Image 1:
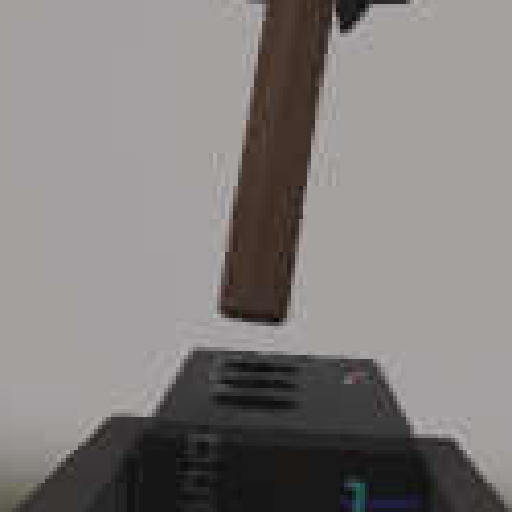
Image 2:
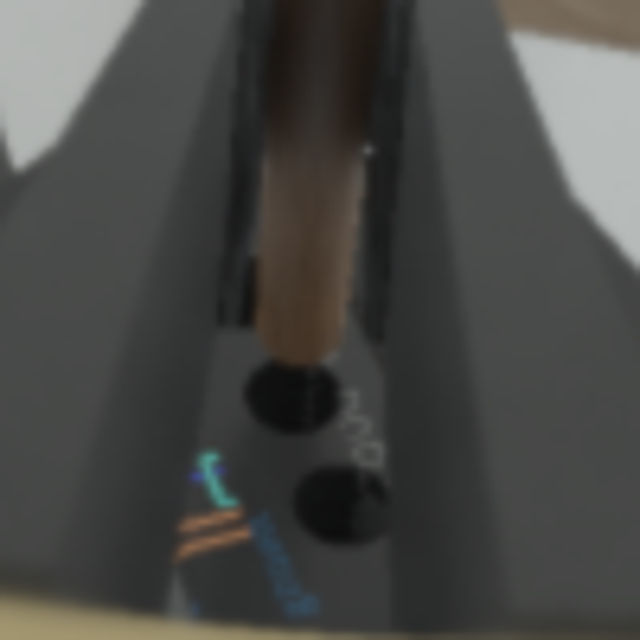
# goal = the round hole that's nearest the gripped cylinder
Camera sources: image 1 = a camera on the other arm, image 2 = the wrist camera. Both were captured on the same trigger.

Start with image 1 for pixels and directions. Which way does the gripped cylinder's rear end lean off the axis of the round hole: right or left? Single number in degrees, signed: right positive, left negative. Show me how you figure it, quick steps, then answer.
Leading end at (251, 320)
30 mm back along its center line: (291, 61)
If it were straight, that would be at (271, 50)
The difference has a component of 21.0 px right
At about 8.78 px/mm, that's 21.0 / 8.78 = 2.4 mm
Its rear end leans asin(2.4 / 30) = 5° that way, so its leading end points left
So: +5
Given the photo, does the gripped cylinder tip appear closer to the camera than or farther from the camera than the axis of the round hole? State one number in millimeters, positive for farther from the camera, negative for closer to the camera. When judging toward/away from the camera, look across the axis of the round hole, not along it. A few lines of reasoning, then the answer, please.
Image 1: leading end at (251, 320), round hole at (258, 383)
Image 2: leading end at (299, 330), round hole at (293, 395)
Let g be the gap along the axis, d the offset away from image 1's camera, and s the offset to the right in image 1
s ≈ -1.2 mm
In image 1 it looks 6.9 mm out along the axis: 0.99 g + 0.15 d = 6.9
In image 2 it looks 6.1 mm out along the axis: 0.56 g - 0.75 d - 0.35 s = 6.1
Solving: g = 7.3 mm, d = -2.1 mm
So: -2.1
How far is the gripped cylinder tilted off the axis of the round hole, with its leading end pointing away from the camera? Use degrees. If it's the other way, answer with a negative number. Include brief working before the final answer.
If it were straight, the gripped cylinder would be seen about 84° from end-on
It's seen about 94° from end-on
Its rear end leans 94 - 84 = 10° farther from the camera, so its leading end points closer to the camera
So: -10
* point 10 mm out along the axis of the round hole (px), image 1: (263, 295)
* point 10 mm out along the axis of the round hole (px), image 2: (298, 335)
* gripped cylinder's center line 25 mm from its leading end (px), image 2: (310, 207)
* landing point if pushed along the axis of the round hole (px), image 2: (296, 374)
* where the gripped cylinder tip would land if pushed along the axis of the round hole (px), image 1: (247, 385)
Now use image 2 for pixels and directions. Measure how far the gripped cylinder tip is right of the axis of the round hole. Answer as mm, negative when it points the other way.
+0.1
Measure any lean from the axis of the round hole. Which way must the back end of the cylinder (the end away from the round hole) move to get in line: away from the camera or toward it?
Away from the camera
